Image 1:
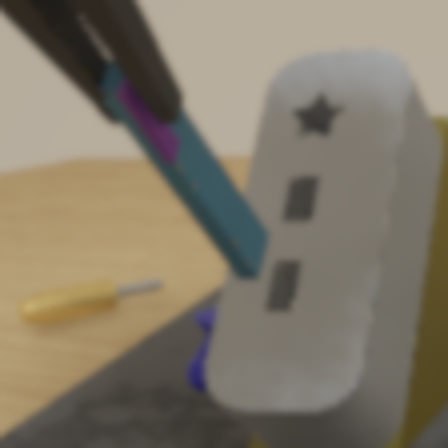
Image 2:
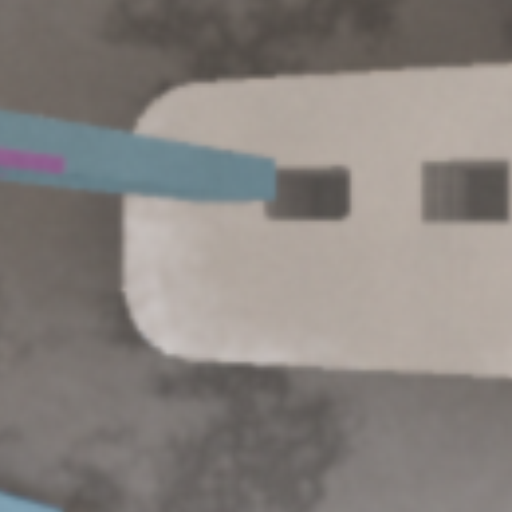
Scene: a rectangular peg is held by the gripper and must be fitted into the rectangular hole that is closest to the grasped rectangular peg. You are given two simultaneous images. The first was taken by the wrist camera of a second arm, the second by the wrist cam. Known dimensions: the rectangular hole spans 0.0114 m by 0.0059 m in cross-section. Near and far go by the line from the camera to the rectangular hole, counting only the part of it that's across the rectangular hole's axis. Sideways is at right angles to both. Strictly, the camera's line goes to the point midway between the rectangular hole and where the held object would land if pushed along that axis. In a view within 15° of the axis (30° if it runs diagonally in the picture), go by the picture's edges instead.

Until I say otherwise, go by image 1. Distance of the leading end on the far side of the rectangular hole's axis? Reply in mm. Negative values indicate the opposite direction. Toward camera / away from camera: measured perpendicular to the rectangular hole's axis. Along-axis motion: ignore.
-0.1
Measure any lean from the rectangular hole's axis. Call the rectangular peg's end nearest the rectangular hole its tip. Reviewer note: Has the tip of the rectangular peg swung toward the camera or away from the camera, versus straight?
The tip has swung 3° toward the camera.
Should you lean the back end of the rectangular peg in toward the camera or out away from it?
toward
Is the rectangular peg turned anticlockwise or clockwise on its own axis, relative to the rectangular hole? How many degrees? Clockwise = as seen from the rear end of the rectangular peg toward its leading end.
0°
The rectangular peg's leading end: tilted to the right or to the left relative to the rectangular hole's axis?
Left
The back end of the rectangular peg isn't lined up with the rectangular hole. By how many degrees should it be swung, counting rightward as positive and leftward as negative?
-2°
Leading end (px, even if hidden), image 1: (254, 257)
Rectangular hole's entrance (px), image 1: (283, 285)
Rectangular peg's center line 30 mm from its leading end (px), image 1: (185, 160)
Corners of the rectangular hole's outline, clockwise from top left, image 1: (275, 259), (302, 259), (292, 312), (264, 312)
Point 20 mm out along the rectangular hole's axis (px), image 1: (242, 235)
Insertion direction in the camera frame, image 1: [0.30, 0.42, 0.86]
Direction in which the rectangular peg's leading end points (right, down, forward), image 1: [0.29, 0.48, 0.83]
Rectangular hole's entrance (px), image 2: (306, 193)
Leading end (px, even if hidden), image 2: (236, 180)
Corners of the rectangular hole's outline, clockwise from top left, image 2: (264, 168), (351, 165), (350, 219), (263, 220)
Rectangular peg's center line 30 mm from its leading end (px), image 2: (61, 155)
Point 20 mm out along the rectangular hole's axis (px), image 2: (200, 181)
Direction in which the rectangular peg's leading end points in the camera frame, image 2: [0.44, 0.02, 0.90]
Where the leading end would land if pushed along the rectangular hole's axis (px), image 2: (301, 188)
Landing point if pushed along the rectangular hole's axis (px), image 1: (280, 288)
